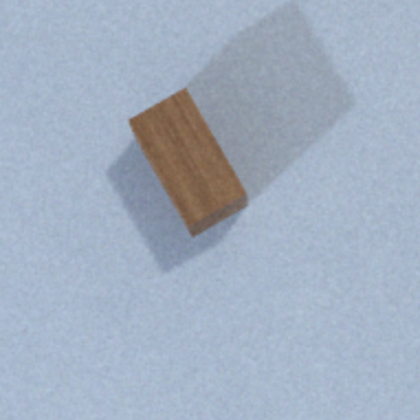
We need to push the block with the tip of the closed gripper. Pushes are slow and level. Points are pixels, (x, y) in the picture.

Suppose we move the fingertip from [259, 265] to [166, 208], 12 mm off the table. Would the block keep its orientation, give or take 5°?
No

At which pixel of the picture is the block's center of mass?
[189, 164]

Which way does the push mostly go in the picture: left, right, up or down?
left
